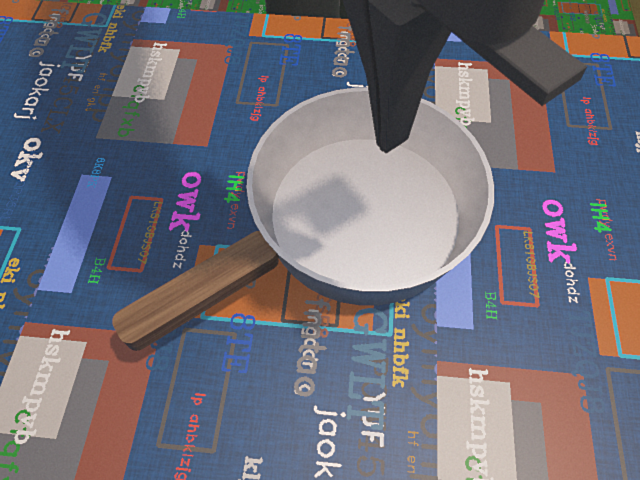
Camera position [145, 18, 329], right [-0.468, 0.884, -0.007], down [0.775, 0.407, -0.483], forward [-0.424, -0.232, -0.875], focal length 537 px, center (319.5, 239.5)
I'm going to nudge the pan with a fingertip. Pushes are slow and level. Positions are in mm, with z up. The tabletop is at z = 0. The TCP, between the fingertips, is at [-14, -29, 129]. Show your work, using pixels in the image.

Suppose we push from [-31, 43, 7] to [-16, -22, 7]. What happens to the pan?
Center of mass: [359, 208]
Path: [483, 285] to [383, 262]
Looking along the push, its line passes 32 mm left of the center of mass.
Pushing on the left turns it clockwise.
Answer: It slides, and turns clockwise by about 20° (seen from above).
